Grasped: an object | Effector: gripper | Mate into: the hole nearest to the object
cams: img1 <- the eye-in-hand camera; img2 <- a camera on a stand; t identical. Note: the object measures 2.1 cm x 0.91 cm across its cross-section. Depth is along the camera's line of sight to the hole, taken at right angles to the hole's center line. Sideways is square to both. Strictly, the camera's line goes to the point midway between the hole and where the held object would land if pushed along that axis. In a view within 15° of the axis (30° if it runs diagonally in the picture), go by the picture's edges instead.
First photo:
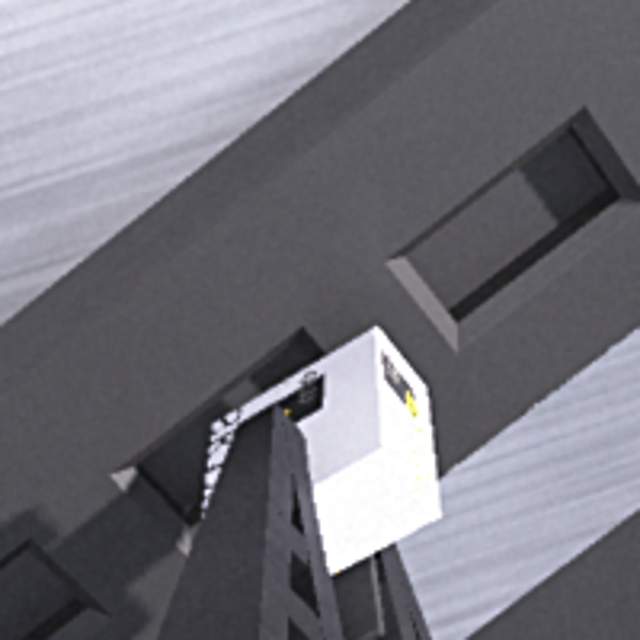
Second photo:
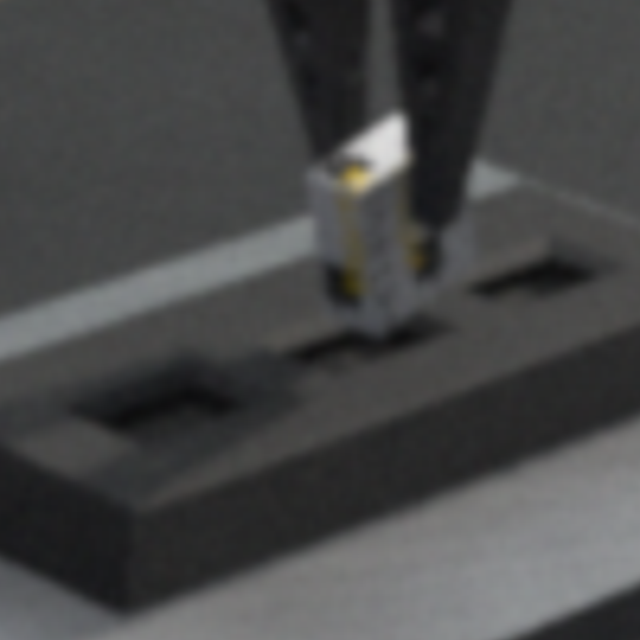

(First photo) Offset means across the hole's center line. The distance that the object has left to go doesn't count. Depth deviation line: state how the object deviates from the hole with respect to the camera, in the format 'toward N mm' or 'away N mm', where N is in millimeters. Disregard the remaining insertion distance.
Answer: toward 3 mm

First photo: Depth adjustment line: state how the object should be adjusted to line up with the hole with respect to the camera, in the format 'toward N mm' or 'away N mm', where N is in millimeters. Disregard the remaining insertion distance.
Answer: away 3 mm

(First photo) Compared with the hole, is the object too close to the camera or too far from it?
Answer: Too close

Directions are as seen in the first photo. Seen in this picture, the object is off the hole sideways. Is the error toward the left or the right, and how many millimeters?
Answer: Toward the right, 9 mm

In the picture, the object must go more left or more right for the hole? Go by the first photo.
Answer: More left

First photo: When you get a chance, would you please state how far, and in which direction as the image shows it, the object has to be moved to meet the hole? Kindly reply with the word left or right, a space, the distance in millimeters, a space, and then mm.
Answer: left 9 mm

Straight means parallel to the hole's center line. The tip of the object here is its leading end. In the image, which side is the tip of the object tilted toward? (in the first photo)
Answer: Right
